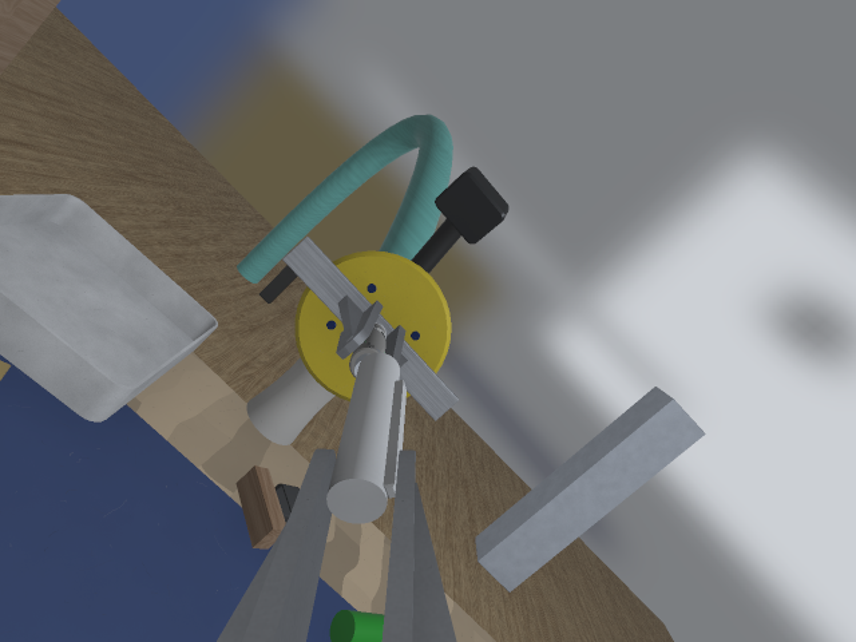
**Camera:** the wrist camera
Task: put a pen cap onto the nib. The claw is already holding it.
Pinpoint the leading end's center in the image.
(379, 370)

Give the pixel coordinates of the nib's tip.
(364, 375)

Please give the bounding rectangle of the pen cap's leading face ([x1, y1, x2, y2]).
[358, 352, 399, 387]

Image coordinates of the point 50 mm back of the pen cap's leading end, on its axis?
(358, 489)

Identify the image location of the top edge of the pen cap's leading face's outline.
(378, 352)

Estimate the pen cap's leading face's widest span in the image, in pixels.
42 px

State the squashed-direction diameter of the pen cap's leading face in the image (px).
35 px

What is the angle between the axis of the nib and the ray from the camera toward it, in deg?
14 degrees

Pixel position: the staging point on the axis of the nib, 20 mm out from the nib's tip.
(361, 391)

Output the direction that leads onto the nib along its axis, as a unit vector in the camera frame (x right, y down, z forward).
[-0.07, -0.13, 0.99]

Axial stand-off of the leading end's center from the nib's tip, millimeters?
Can't tell exactly from nearly end-on: roughly 2 to 20 mm. A side view would help.

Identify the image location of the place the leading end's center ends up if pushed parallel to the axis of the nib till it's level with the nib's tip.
(380, 362)

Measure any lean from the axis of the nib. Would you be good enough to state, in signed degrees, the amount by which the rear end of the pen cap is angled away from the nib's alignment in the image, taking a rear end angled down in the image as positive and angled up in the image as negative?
+18°

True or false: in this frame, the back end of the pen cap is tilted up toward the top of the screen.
False

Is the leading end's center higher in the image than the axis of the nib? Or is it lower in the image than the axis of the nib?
higher

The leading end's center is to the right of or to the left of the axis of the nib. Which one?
right

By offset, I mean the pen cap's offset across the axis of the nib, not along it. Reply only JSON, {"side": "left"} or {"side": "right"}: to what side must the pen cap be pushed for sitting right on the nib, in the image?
{"side": "left"}

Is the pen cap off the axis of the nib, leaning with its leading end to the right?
yes
